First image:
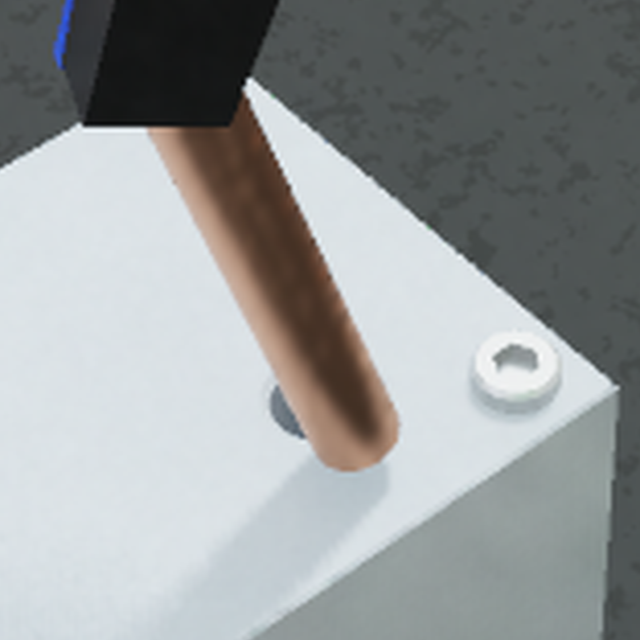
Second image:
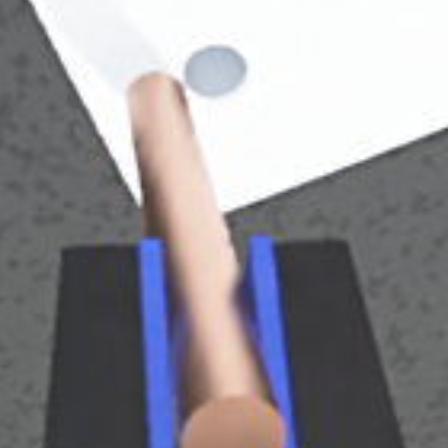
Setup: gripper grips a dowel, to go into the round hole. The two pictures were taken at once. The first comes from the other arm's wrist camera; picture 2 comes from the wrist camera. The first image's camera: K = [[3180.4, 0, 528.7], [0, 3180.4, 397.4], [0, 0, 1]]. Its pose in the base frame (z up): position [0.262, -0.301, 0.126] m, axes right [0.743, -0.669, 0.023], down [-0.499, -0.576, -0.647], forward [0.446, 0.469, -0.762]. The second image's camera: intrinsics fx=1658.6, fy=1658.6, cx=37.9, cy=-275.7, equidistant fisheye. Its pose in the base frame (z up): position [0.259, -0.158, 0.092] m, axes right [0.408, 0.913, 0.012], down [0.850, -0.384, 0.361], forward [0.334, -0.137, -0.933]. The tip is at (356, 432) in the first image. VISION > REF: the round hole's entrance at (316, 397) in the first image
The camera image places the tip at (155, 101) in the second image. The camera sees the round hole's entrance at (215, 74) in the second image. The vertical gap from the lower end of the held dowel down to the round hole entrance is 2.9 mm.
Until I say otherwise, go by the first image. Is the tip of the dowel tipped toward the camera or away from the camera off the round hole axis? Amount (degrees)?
away, 4°

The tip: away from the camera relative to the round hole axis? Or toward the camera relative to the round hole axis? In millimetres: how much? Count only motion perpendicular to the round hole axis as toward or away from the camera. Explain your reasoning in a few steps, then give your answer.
The first image: tip at (356, 432), round hole at (316, 397)
The second image: tip at (155, 101), round hole at (215, 74)
Let g be the gap along the axis, d the offset away from the first image's camera, and s the offset to the right in the first image
s ≈ 2.8 mm
In the first image it looks -2.7 mm out along the axis: 0.65 g + 0.76 d - 0.01 s = -2.7
In the second image it looks -6.6 mm across the axis (right is positive): 0.9 d - 0.44 s = -6.6
Solving: g = 2.9 mm, d = -6.0 mm
So: toward, 6.0 mm

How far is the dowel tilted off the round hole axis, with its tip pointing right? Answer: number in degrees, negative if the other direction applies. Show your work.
Tip at (356, 432)
30 mm back along its center line: (230, 180)
If it were straight, that would be at (347, 141)
The difference has a component of 118.7 px left
At about 15.27 px/mm, that's 118.7 / 15.27 = 7.8 mm
Its back end leans asin(7.8 / 30) = 15° that way, so its tip points right
So: 15
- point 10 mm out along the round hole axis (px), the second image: (225, 128)
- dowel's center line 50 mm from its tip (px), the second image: (203, 305)
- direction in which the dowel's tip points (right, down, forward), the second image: [0.00, -0.10, 1.00]
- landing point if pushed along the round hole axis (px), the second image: (153, 86)
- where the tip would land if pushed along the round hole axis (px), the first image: (356, 457)

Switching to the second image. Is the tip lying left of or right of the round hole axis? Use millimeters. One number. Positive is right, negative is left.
-6.6

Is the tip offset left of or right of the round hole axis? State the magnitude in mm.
left, 6.6 mm

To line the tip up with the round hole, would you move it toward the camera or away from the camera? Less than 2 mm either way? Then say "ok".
ok
